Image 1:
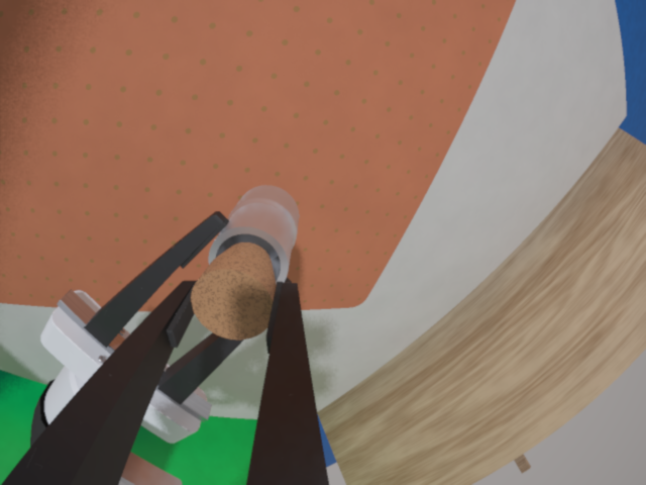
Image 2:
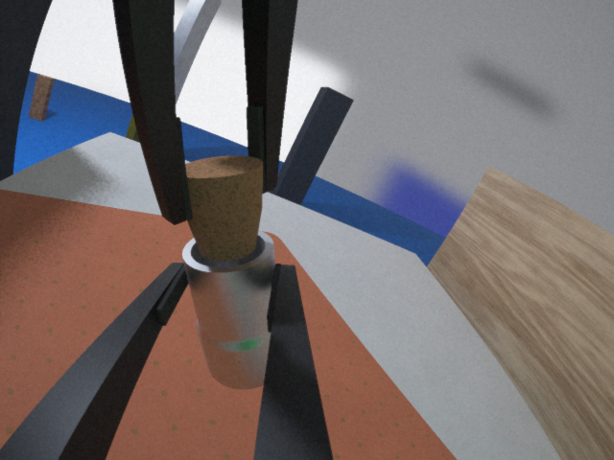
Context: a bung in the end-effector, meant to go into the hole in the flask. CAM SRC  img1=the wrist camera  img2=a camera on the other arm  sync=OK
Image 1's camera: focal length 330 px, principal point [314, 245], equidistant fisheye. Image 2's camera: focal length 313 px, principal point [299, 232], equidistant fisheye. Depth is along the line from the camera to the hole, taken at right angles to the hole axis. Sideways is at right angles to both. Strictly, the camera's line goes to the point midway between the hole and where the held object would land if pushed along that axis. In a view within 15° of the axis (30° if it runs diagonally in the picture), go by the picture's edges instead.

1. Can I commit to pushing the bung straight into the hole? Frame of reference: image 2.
Yes. It's lined up and straight, so slide it straight in.
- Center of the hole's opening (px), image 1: [247, 264]
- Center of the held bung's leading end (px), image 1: [247, 265]
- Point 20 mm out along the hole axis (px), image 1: [237, 290]
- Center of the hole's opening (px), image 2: [227, 246]
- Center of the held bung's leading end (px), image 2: [227, 246]
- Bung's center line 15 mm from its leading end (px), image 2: [223, 207]
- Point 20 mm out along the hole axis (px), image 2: [221, 194]
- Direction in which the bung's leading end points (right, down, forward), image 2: [0.00, 0.89, 0.45]
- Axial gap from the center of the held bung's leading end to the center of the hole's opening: 0.2 mm
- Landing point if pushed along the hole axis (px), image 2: [227, 246]
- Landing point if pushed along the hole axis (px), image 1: [247, 265]
